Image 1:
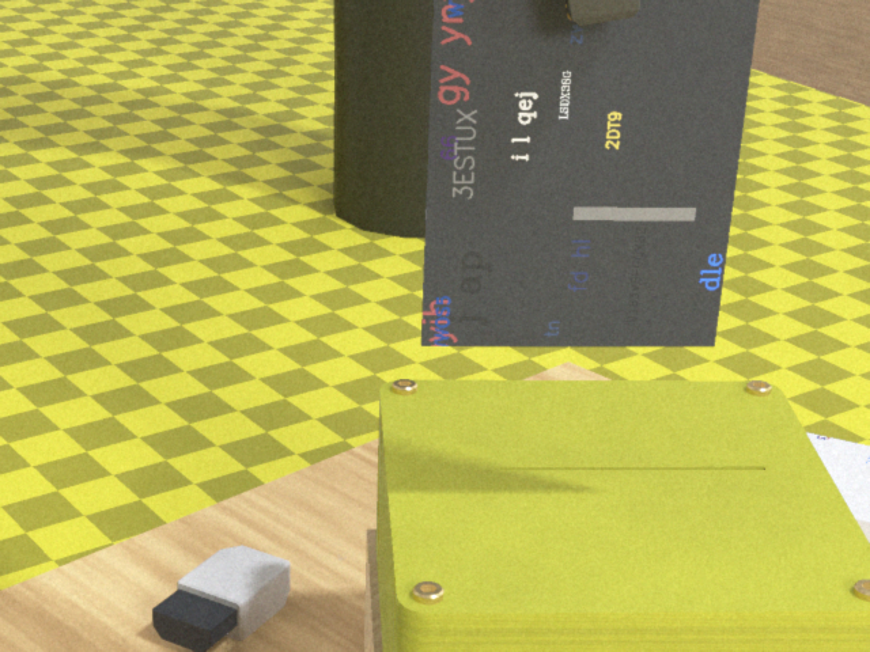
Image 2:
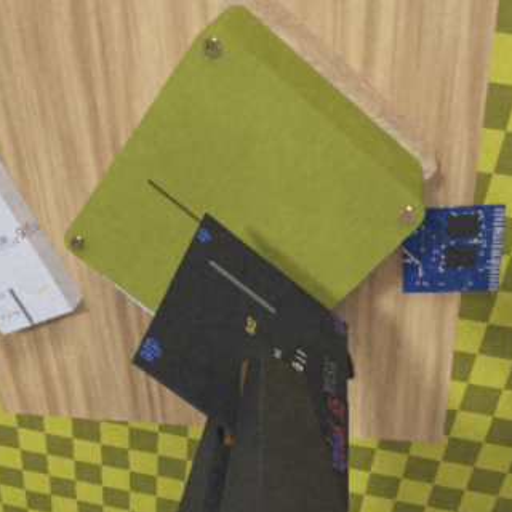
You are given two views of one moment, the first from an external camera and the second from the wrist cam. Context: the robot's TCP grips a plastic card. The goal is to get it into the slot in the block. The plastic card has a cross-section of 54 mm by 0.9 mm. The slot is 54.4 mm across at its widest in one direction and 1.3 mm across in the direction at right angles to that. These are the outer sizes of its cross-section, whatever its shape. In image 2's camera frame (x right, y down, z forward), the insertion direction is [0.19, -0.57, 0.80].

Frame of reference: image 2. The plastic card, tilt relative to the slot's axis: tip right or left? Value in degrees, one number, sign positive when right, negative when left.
-2

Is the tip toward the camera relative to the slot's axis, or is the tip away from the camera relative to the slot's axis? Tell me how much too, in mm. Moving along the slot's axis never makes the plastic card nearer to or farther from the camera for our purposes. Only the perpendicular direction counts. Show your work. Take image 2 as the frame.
Image 2: tip at (278, 270), slot at (212, 231)
Image 1: tip at (568, 346), slot at (633, 468)
Let g be the gap along the axis, d the offset away from image 2's camera, and s the offset to the right in image 2
s ≈ 24.1 mm
In image 2 it looks 1.0 mm out along the axis: 0.45 g + 0.89 d - 0.09 s = 1.0
In image 1 it looks 21.1 mm out along the axis: 0.89 g + 0.4 d - 0.22 s = 21.1
Solving: g = 36.3 mm, d = -14.8 mm
=> toward, 14.8 mm

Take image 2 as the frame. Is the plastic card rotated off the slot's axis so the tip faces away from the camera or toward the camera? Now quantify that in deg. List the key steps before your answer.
If it were straight, the plastic card would be seen about 28° from end-on
It's seen about 23° from end-on
Its tail end leans 28 - 23 = 5° toward the camera, so its tip points away from the camera
=> away, 5°

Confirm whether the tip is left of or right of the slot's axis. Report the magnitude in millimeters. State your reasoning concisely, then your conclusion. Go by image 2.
Tip at (278, 270), slot at (212, 231)
Gap along the axis ≈ 36.8 mm
Pushed straight in, it lands at (293, 220)
Its miss has a component of 71.0 px right
Scale that way ≈ 2.95 px/mm
Offset = 71.0 / 2.95 = 24.1 mm
=> right, 24.1 mm
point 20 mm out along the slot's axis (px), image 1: (641, 379)
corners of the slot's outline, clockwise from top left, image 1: (504, 466), (759, 466), (760, 470), (504, 470)
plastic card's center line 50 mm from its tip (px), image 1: (590, 88)
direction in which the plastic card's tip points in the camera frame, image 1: [-0.04, 0.88, 0.48]
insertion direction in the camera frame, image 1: [-0.03, 0.92, 0.40]
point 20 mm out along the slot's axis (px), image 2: (199, 256)
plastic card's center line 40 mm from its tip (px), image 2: (265, 333)
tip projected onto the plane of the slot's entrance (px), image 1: (555, 521)

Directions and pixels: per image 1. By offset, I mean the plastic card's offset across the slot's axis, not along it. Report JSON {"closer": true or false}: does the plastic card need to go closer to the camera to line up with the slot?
{"closer": false}

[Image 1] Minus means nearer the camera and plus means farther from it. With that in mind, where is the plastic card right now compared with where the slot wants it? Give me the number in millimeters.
-24.7 mm

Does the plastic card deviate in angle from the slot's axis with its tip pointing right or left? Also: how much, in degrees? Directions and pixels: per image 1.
left, 1°

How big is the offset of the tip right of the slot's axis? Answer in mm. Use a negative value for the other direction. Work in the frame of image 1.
-14.2
